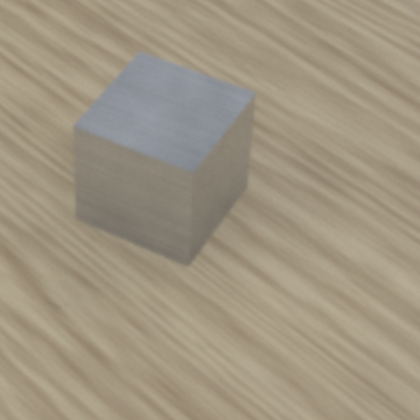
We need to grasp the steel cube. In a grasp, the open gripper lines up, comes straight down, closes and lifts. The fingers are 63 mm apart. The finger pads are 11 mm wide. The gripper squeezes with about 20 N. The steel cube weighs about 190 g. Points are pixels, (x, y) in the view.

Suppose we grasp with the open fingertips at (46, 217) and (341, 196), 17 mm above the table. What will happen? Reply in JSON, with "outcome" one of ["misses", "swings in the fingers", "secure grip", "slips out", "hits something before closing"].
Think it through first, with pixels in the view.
Way in: clear.
The fingers overlap it by 12 mm from their tips.
They meet a corner or a slope.
That's too steep for friction to hold.
Answer: {"outcome": "slips out"}
